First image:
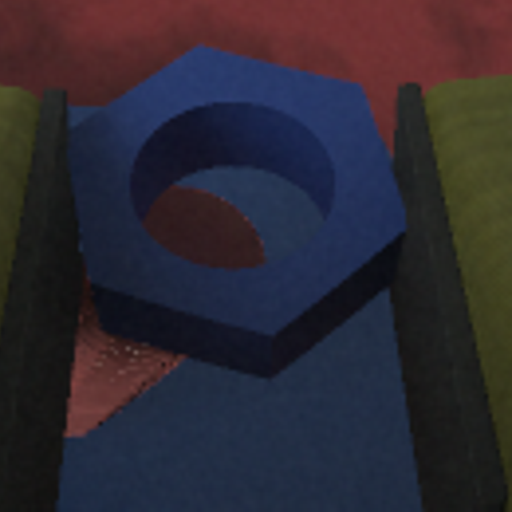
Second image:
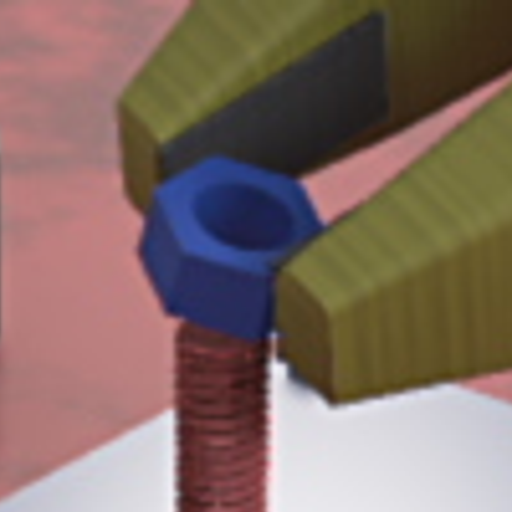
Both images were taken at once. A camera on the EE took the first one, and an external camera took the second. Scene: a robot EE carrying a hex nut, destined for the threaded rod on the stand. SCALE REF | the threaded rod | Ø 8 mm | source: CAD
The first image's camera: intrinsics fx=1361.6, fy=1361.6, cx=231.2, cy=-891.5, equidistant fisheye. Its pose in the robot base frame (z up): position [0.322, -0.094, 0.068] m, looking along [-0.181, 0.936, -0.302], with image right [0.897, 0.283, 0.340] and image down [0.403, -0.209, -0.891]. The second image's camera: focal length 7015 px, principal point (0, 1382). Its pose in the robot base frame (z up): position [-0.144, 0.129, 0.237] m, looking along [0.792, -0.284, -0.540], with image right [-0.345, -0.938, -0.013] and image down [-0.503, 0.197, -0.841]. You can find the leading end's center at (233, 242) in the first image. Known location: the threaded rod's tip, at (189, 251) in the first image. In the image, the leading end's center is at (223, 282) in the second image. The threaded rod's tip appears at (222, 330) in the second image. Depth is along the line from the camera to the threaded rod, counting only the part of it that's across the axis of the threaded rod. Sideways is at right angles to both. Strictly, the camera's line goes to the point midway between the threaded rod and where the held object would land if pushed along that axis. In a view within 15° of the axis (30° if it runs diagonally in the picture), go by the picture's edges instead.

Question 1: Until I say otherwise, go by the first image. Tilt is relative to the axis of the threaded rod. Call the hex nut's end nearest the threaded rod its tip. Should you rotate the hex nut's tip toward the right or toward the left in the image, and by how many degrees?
Toward the left, 16°
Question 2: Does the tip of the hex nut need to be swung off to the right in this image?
No.
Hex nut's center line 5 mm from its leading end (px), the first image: (232, 199)
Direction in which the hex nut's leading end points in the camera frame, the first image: [0.01, 0.94, 0.33]
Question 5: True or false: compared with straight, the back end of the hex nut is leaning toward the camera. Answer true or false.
true
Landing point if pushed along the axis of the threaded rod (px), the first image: (206, 268)
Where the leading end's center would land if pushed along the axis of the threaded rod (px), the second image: (223, 324)
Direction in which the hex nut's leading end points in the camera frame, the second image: [-0.21, 0.65, 0.73]
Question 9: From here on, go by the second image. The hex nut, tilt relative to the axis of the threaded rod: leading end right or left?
Left
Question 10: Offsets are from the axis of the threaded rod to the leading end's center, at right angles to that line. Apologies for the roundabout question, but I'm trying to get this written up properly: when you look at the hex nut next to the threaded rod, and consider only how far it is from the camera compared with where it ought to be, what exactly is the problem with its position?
It's too far from the camera
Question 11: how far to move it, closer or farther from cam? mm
closer, 1.2 mm
